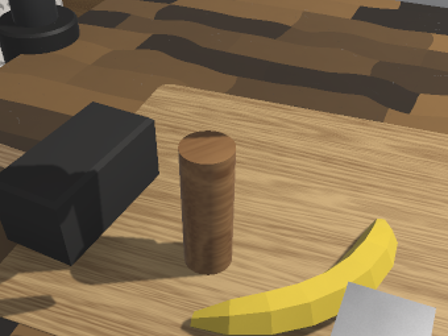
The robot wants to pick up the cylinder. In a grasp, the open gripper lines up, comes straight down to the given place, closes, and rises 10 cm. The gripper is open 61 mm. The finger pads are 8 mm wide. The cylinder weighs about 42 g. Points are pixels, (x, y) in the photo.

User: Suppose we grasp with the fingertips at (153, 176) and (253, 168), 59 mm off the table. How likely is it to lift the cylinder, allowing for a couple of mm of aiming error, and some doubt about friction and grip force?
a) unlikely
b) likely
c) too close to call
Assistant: a
